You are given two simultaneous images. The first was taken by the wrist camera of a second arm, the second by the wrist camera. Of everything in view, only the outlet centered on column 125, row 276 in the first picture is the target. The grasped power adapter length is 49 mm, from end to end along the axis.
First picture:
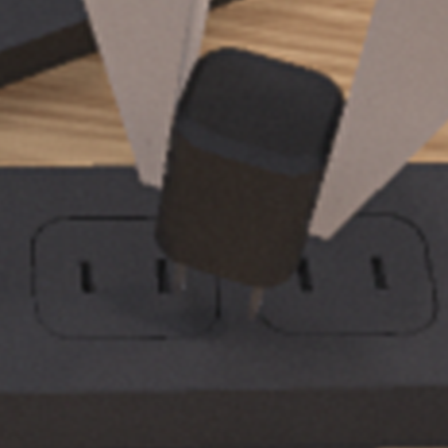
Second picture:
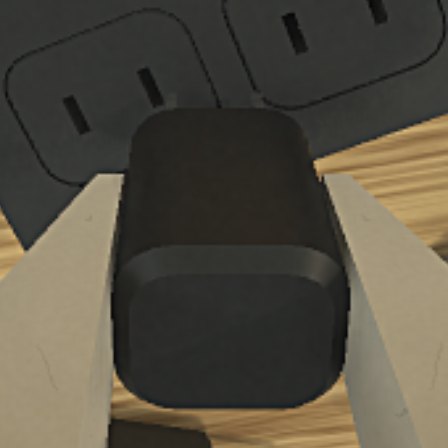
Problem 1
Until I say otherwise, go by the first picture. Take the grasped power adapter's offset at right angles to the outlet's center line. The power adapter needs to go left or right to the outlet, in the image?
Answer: Left
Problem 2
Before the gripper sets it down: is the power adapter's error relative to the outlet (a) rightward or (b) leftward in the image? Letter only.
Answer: a
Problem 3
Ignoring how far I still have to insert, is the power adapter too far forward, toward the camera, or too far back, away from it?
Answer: It's too far forward.
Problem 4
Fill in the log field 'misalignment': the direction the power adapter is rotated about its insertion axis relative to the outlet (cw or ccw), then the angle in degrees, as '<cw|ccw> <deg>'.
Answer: cw 22
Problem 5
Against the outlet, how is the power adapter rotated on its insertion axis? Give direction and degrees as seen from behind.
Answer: Clockwise 22°
